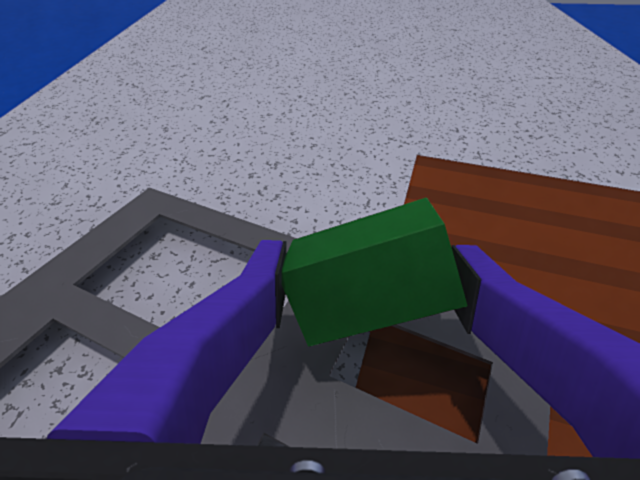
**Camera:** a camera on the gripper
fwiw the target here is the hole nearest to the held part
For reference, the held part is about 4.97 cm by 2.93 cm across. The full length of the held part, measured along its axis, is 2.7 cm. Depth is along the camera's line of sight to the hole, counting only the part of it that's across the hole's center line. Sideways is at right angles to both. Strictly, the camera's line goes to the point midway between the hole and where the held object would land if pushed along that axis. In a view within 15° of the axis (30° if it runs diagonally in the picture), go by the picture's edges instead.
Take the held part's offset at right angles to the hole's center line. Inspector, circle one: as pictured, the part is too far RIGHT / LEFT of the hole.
Left

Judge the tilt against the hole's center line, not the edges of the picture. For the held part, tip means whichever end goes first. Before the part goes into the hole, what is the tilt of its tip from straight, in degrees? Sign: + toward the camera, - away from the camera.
+16.6°

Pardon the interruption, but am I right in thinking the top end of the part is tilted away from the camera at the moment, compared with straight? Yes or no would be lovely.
Yes

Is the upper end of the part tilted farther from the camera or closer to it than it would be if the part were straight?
farther

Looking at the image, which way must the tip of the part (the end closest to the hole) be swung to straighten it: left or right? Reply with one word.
left

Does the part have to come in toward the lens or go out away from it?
in

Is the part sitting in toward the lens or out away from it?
out

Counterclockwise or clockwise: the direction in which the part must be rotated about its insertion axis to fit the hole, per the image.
clockwise

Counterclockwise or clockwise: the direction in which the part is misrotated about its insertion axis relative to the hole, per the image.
counterclockwise

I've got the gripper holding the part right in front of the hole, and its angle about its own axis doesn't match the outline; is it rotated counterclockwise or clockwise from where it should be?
It's rotated 24.7° counterclockwise from where it should be.
